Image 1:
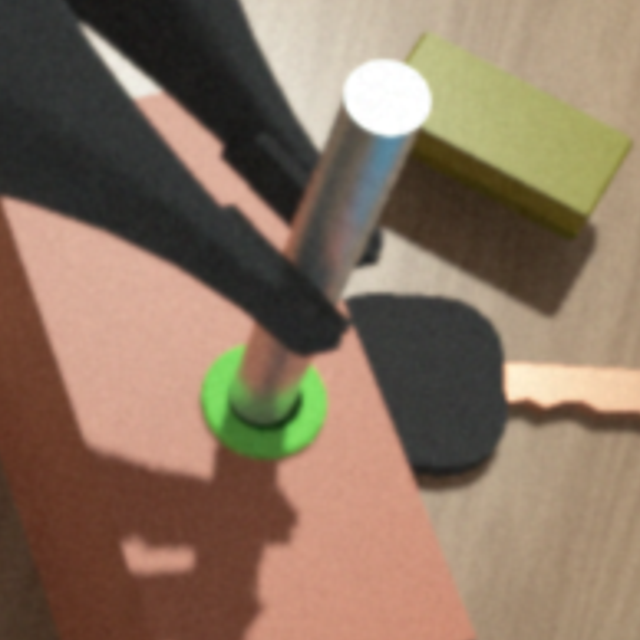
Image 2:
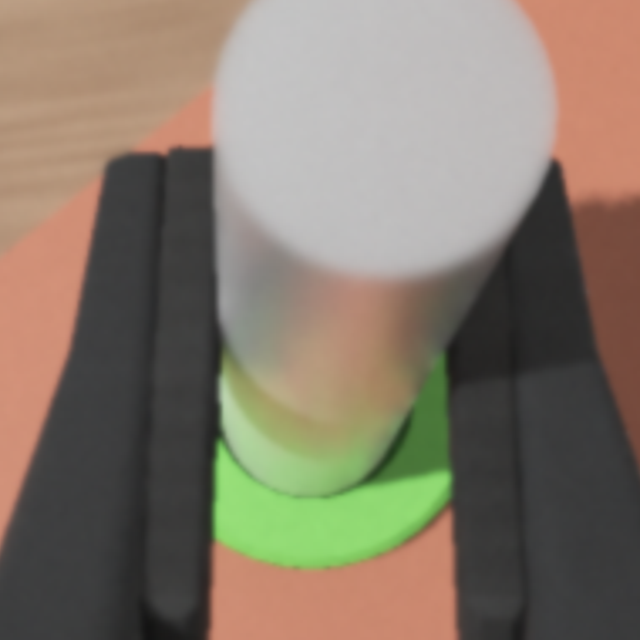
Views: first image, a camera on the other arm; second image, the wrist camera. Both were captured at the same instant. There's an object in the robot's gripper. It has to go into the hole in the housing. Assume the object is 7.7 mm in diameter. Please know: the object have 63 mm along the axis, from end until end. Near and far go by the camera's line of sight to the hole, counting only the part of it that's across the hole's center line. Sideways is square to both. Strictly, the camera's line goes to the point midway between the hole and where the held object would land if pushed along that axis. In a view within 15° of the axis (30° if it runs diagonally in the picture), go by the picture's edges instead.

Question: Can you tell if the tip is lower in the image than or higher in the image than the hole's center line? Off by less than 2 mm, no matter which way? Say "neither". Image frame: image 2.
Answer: neither

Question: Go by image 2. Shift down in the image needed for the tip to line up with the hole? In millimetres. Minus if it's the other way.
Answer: -0.6
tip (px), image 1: x=261, y=393
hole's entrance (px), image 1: x=265, y=397
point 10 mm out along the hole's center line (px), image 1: x=281, y=359
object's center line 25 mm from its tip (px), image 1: x=304, y=292
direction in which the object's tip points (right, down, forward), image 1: [-0.04, 0.36, 0.93]
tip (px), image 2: x=309, y=409
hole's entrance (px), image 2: x=312, y=396
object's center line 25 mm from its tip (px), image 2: x=328, y=333
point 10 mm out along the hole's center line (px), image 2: x=319, y=368
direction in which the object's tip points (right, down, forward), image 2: [-0.04, 0.17, 0.99]
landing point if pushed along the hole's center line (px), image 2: x=309, y=409
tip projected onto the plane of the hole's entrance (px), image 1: x=261, y=394
